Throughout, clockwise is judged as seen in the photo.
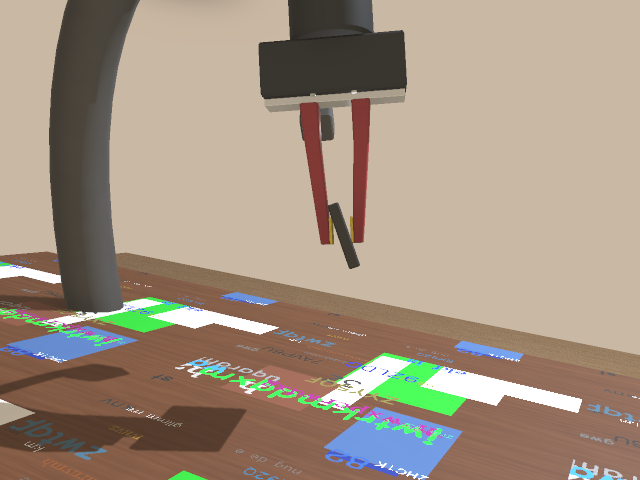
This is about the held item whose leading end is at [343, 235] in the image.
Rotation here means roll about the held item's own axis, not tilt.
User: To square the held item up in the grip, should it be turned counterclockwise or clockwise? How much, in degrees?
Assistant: clockwise, 16.2°

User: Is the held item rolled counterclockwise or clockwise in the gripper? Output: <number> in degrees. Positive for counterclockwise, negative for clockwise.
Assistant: +16.2
